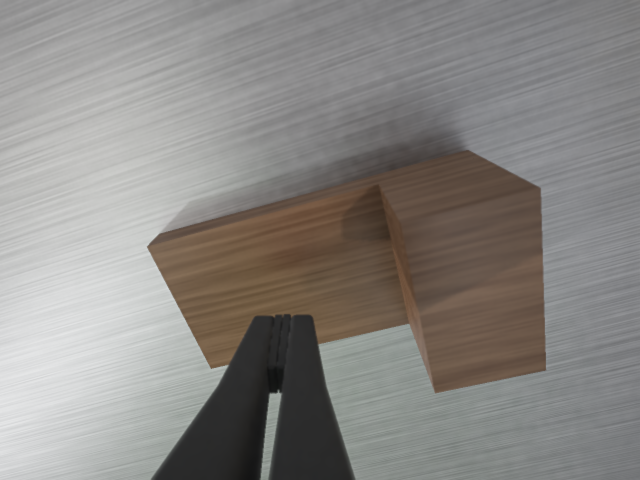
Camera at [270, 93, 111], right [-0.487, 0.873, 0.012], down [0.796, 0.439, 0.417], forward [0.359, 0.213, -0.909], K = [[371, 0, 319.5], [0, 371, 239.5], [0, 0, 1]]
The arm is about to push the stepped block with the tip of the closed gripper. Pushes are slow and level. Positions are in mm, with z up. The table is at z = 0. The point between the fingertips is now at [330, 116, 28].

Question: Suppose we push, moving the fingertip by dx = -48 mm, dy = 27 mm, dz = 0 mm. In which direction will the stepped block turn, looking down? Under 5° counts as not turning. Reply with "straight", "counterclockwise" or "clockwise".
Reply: clockwise
